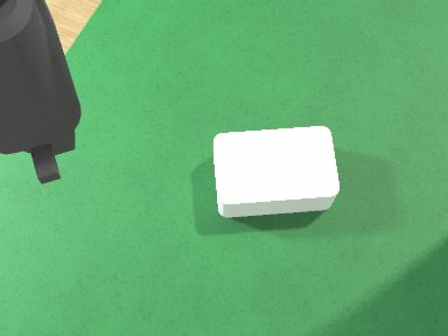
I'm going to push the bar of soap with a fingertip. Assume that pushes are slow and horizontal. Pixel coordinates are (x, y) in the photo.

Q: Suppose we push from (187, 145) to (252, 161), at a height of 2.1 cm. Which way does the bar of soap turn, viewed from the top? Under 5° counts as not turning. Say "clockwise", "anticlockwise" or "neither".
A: neither
